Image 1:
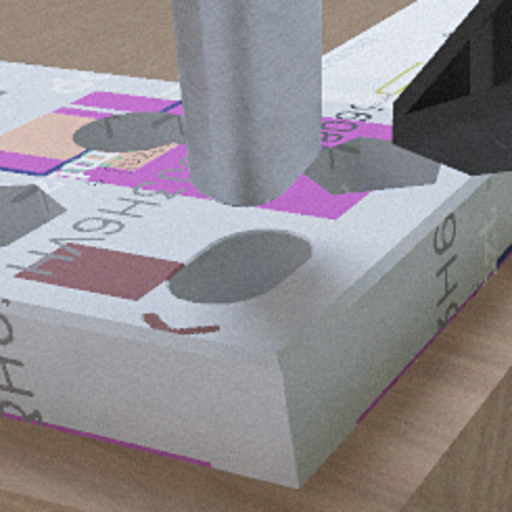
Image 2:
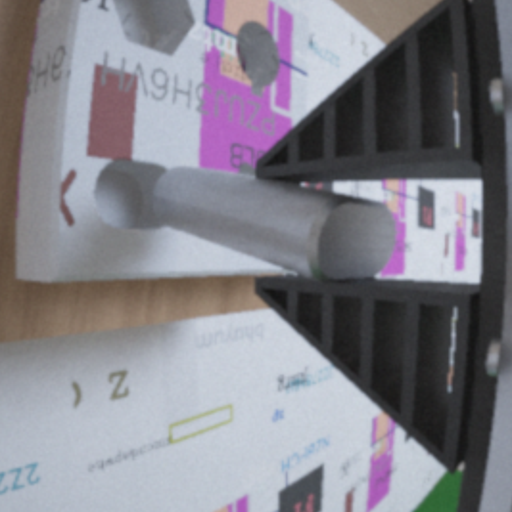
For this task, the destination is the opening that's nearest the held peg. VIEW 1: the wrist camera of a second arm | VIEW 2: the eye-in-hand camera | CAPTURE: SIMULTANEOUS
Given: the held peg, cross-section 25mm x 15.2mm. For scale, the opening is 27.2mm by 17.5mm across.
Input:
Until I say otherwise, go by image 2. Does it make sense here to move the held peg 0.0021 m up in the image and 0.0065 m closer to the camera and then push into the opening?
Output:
Not yet. Tilt the held peg's rear end 11° up in the image and 11° farther from the camera, pivoting on its tip. Then make that move, and guide it straight in.

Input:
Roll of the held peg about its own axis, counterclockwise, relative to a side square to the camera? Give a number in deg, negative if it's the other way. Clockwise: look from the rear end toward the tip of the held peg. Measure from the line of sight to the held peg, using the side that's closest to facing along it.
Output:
8
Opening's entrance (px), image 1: (242, 264)
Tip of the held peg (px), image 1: (257, 165)
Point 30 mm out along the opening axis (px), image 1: (207, 59)
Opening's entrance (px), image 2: (139, 195)
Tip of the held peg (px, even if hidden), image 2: (194, 197)
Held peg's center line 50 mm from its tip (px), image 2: (356, 241)
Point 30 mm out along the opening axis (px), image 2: (226, 185)
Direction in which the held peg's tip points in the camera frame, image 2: [-0.70, -0.29, 0.65]
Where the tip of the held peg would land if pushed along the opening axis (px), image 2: (159, 201)
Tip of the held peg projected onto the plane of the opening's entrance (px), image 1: (269, 248)

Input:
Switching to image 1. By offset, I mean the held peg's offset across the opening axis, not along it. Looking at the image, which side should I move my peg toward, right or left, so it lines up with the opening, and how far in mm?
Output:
Left, 4.7 mm

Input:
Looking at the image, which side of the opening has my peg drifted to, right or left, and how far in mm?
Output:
Right, 4.7 mm

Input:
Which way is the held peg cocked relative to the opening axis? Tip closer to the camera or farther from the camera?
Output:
Farther

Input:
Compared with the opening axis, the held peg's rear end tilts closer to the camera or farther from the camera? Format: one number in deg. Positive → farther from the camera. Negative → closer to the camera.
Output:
-14
